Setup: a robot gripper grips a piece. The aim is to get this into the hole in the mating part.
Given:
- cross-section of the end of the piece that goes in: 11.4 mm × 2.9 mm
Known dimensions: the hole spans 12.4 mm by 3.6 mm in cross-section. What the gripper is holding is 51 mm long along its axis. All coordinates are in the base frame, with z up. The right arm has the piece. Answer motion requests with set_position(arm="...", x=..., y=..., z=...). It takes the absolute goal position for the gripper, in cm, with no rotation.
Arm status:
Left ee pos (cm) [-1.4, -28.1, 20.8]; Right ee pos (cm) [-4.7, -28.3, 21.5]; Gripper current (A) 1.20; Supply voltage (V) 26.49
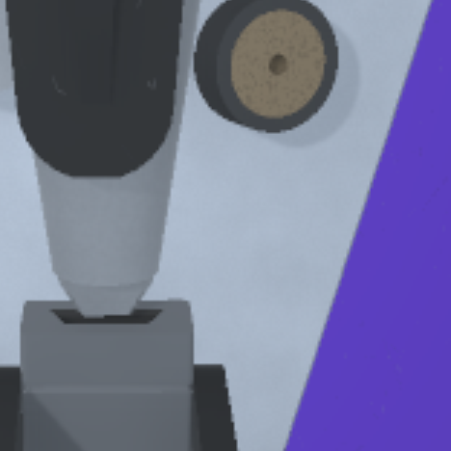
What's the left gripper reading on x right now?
-1.4
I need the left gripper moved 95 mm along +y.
set_position(arm="left", x=-1.4, y=-18.6, z=20.8)
